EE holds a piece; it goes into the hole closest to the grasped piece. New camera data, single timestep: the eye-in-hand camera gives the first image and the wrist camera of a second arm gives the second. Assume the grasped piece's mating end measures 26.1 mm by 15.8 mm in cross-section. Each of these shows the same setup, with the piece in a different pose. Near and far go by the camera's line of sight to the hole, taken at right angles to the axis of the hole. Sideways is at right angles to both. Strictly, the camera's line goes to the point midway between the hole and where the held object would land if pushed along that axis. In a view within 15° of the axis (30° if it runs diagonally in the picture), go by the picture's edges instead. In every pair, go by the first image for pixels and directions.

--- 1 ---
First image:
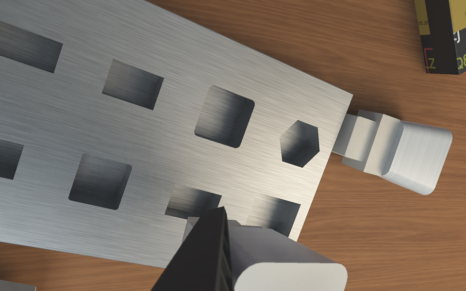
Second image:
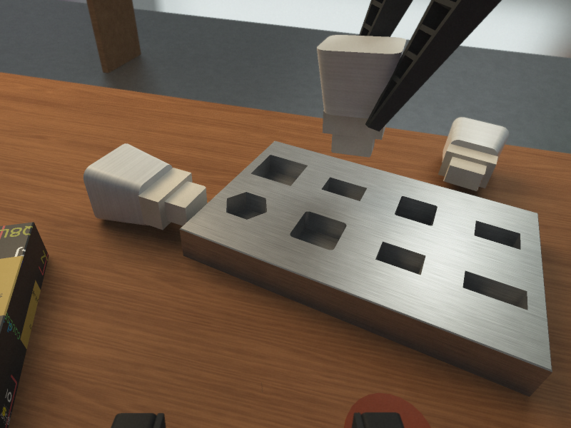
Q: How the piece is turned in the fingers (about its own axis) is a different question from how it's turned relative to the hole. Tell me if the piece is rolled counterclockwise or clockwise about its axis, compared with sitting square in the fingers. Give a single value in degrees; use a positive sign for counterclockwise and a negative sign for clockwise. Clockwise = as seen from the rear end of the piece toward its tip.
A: -31.7

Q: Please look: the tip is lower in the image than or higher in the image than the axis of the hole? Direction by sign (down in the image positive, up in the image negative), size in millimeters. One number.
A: 3.4

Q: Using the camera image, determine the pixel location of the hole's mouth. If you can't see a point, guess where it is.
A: [193, 204]

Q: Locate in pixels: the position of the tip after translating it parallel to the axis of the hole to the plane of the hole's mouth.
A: [191, 210]

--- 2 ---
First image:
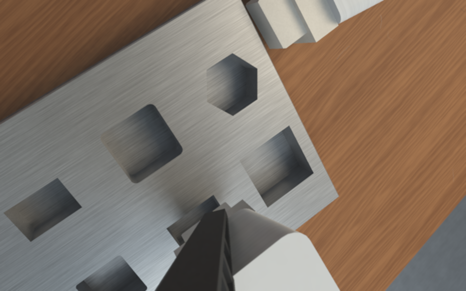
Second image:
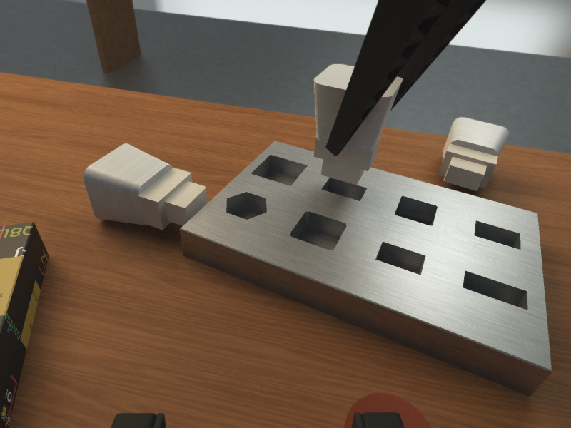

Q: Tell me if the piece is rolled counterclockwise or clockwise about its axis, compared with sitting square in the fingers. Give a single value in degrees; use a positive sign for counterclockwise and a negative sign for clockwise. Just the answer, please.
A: 14.7

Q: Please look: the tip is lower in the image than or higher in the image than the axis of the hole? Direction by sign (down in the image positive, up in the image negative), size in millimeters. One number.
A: -1.6

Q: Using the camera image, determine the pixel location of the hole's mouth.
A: [199, 224]

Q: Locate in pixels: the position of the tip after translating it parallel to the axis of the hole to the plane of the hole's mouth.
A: [205, 220]

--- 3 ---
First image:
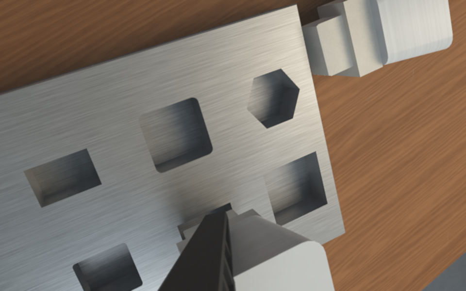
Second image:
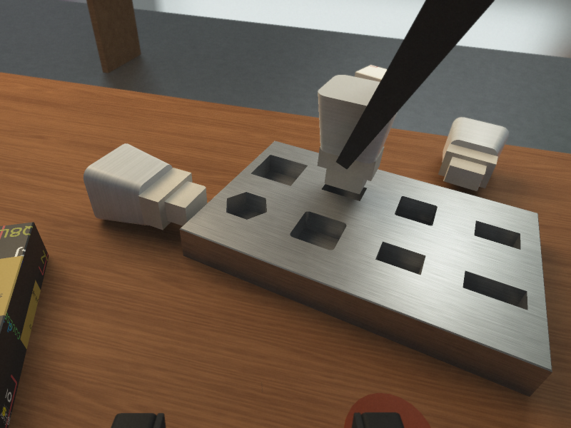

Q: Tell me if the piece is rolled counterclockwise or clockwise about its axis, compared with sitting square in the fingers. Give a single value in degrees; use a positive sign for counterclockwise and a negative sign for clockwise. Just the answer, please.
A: 0.0

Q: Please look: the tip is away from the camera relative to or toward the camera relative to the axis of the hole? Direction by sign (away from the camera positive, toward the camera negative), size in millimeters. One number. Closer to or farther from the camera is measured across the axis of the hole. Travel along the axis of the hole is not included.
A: 0.0

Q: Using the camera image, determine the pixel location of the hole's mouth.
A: [209, 229]

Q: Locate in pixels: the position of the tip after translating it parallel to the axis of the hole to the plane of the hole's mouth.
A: [209, 229]
